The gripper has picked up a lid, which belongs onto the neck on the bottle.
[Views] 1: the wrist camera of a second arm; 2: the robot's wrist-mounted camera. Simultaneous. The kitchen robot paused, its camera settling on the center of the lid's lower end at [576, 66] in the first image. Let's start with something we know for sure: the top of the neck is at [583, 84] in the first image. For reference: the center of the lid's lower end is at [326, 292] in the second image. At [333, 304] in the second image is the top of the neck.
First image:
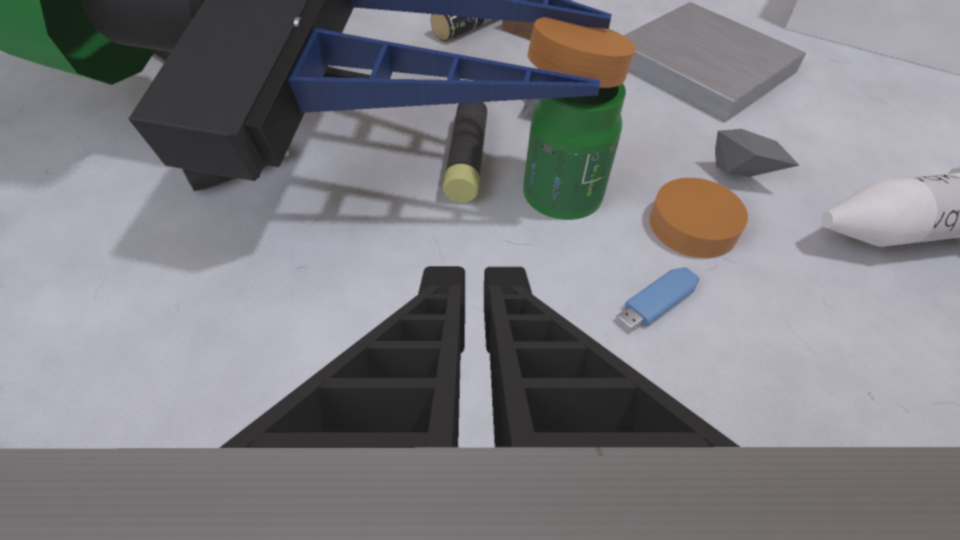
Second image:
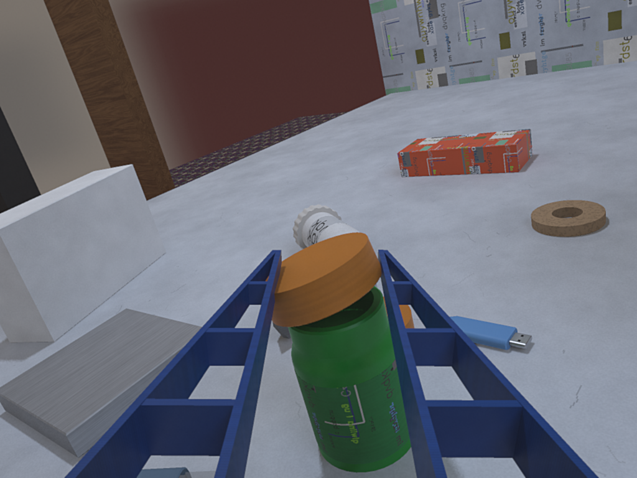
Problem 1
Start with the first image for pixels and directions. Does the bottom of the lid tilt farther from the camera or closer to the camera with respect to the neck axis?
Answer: Closer

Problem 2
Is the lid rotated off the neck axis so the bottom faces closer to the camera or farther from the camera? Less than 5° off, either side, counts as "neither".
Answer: Closer

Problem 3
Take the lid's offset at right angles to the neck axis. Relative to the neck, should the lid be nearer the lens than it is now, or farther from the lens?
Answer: Nearer

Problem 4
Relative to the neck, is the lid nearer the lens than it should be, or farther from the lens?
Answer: Farther

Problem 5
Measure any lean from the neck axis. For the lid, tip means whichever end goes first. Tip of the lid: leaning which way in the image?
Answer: Left

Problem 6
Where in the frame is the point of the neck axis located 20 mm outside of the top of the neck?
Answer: [593, 36]

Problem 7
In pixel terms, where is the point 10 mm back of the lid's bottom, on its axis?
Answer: [584, 40]

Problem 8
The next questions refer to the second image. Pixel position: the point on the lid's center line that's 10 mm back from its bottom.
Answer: [313, 266]

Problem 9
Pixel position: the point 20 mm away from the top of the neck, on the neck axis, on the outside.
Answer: [319, 251]

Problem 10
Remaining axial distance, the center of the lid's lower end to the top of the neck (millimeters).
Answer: 7.0 mm

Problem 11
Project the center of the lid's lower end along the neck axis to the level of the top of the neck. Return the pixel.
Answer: [331, 311]

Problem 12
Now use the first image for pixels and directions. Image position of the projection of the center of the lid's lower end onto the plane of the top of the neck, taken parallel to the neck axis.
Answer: [573, 82]

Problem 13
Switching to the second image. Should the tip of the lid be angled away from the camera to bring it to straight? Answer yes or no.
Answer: yes
